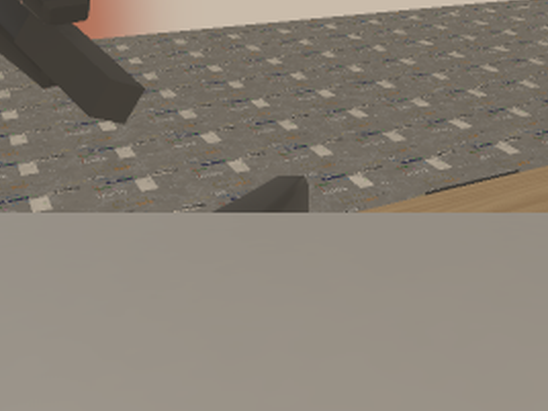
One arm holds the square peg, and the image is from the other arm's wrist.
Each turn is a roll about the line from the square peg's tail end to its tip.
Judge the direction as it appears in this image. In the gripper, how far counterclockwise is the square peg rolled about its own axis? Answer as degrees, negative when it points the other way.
-27.6
